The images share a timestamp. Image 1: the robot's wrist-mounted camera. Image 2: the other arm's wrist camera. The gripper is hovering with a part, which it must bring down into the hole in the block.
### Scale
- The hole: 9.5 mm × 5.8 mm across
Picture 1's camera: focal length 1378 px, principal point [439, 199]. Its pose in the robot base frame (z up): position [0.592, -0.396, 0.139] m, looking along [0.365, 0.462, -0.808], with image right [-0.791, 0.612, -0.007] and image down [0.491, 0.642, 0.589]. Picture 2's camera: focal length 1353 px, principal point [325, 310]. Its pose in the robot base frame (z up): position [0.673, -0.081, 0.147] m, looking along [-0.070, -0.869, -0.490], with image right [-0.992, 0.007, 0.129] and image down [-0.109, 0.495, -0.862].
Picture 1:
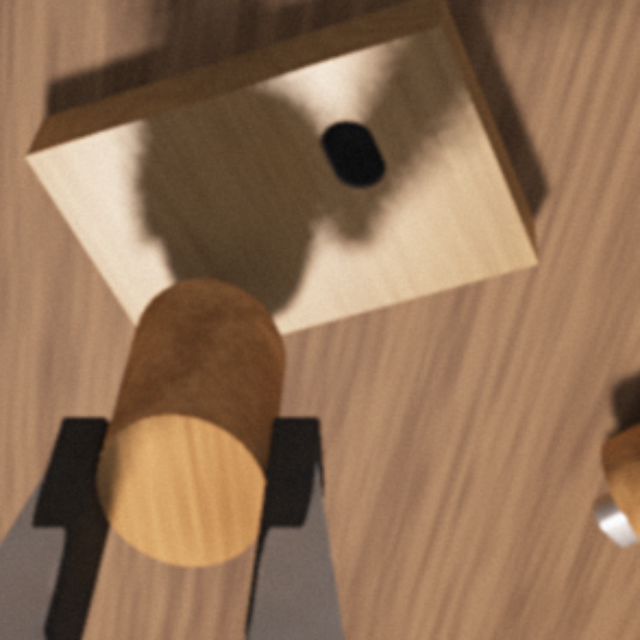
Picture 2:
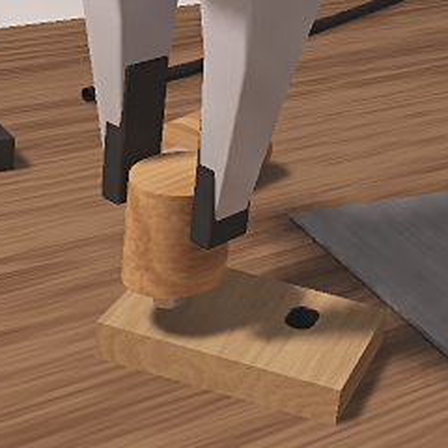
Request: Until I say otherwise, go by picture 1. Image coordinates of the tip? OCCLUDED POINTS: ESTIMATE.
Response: [217, 321]
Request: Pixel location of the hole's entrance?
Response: [353, 155]
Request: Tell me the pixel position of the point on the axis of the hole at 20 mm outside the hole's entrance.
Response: [342, 259]
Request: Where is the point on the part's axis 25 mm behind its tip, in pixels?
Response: [187, 469]
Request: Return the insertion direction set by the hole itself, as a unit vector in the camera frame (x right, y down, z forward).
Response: [0.01, -0.59, 0.81]
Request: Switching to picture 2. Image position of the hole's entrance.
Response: [302, 317]
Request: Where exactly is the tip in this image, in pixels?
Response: [172, 299]
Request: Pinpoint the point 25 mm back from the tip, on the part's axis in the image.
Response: [182, 189]
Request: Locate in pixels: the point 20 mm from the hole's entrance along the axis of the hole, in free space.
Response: [313, 234]
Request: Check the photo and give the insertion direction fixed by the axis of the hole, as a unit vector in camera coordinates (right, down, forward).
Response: [-0.13, 0.86, 0.49]
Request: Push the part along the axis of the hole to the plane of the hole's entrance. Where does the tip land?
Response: [170, 319]
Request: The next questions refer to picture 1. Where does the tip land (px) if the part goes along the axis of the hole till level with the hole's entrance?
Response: [222, 296]
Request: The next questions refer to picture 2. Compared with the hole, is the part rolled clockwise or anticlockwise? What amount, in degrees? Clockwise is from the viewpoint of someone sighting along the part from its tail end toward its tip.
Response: clockwise, 20°
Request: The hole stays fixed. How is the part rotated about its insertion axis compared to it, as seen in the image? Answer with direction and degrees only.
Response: clockwise 20 degrees
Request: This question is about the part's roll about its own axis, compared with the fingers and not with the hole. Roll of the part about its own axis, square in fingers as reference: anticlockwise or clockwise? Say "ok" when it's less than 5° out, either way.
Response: ok
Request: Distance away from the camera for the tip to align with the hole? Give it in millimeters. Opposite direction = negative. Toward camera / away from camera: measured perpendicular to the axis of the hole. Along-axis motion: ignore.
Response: 7
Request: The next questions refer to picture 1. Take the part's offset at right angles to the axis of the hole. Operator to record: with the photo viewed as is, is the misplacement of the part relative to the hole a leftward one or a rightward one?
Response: Leftward
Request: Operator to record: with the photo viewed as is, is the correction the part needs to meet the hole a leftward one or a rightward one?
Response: Rightward
